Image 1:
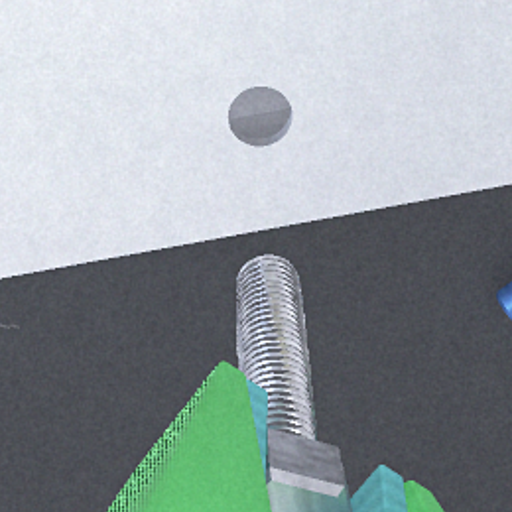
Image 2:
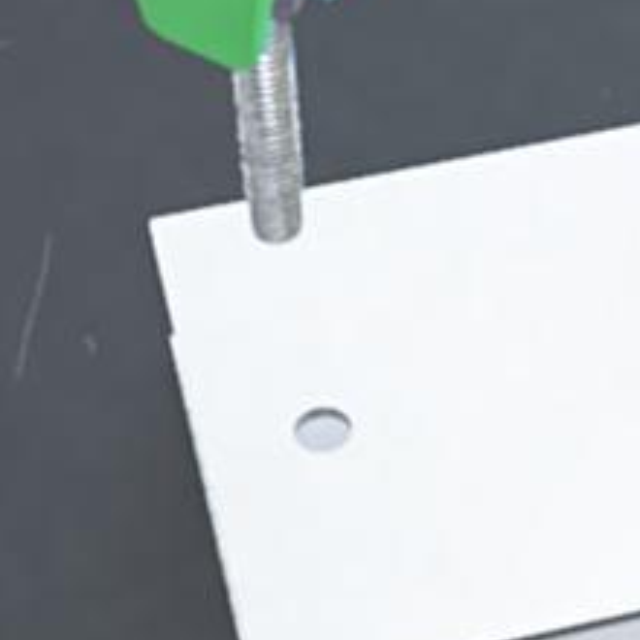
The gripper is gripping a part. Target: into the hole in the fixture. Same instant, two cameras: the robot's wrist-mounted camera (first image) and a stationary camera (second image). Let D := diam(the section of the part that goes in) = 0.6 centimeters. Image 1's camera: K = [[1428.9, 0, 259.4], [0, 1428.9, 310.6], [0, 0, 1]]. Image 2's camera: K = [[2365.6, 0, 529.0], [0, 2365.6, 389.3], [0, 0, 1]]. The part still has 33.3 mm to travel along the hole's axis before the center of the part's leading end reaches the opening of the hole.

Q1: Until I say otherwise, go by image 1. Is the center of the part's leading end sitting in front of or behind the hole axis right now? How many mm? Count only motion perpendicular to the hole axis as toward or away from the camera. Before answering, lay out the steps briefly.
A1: Image 1: tip at (268, 282), hole at (260, 116)
Image 2: tip at (277, 227), hole at (323, 429)
Let g be the gap along the axis, d the offset away from image 1's camera, and s the offset to the right in image 1
s ≈ -1.6 mm
In image 1 it looks 15.0 mm out along the axis: 0.39 g + 0.92 d + 0.01 s = 15.0
In image 2 it looks 21.8 mm out along the axis: 0.62 g - 0.06 d - 0.78 s = 21.8
Solving: g = 33.4 mm, d = 2.2 mm
Answer: Behind, 2.2 mm

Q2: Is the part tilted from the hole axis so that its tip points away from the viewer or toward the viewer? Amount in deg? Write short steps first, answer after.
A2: If it were straight, the part would be seen about 29° from end-on
It's seen about 28° from end-on
Its rear end leans 29 - 28 = 1° toward the viewer, so its tip points away from the viewer
Answer: Away, 1 degree

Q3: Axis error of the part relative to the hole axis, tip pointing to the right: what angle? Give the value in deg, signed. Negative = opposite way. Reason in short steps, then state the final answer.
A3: Tip at (268, 282)
30 mm back along its center line: (280, 473)
If it were straight, that would be at (293, 479)
The difference has a component of 11.9 px to the left
At about 13.54 px/mm, that's 11.9 / 13.54 = 0.9 mm
Its rear end leans asin(0.9 / 30) = 2° that way, so its tip points to the right
Answer: 2
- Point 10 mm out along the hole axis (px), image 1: (265, 153)
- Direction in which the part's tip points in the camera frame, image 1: [-0.03, -0.49, 0.87]
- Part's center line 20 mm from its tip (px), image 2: (264, 84)
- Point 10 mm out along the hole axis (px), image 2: (316, 375)
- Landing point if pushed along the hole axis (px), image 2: (301, 422)
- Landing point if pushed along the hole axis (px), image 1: (248, 137)
